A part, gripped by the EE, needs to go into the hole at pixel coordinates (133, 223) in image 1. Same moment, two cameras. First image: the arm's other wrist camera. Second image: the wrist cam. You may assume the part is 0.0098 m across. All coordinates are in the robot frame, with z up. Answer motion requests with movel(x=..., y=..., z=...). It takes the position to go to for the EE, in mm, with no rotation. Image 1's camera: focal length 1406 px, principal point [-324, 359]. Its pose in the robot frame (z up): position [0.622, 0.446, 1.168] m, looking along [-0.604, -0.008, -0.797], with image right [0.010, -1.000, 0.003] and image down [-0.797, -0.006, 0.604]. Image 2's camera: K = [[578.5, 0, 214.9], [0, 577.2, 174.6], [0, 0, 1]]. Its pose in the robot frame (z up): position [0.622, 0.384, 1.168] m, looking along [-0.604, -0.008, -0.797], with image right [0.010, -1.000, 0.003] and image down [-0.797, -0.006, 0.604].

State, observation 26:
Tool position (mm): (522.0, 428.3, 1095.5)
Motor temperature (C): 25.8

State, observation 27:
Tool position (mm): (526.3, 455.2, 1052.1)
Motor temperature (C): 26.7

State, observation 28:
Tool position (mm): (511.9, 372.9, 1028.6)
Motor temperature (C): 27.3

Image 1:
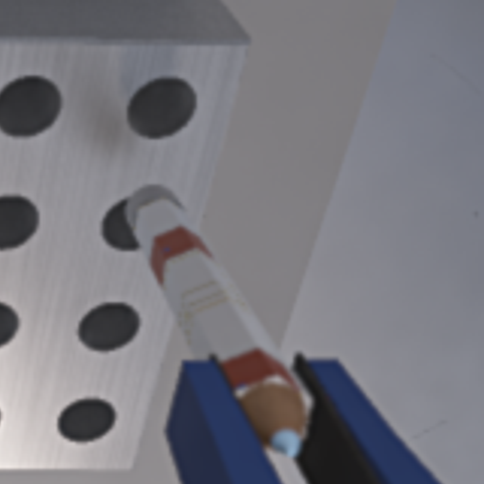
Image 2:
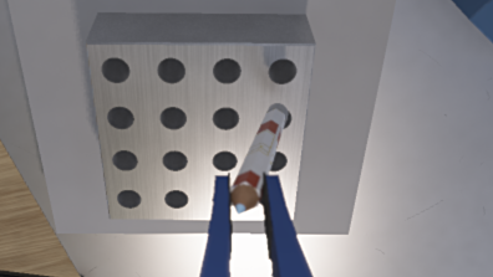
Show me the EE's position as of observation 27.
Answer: (526.3, 455.2, 1052.1)

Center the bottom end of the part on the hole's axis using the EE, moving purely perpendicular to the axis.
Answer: movel(x=500.4, y=370.5, z=1028.6)
